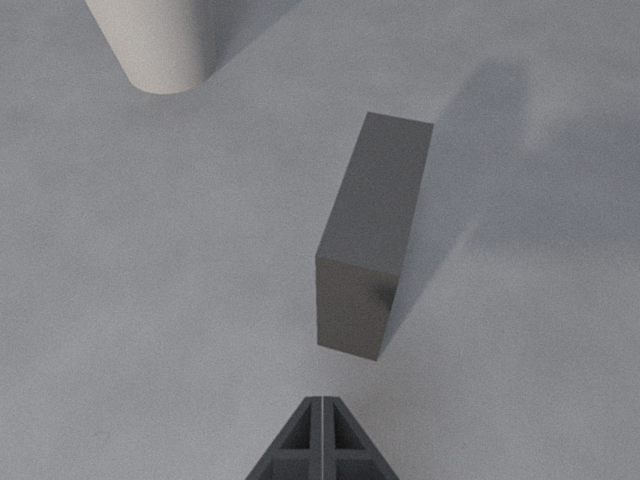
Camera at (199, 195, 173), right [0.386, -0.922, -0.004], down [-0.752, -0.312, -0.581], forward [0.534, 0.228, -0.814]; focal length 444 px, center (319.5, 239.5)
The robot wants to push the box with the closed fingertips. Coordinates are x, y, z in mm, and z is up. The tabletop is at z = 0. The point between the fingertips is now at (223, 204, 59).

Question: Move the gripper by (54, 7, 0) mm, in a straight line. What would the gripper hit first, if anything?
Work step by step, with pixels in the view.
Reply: Path of the gripper's tip: (322, 425) to (368, 247)
Height above the table: 59 mm to 59 mm
After 37 mm, a finger hits the box at (371, 269).
Answer: The box

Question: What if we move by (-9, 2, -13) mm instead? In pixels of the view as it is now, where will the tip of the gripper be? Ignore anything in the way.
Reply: (300, 469)

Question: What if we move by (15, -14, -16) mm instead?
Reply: (387, 408)

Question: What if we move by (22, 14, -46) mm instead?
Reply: (309, 380)

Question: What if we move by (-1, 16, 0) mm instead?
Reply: (260, 404)
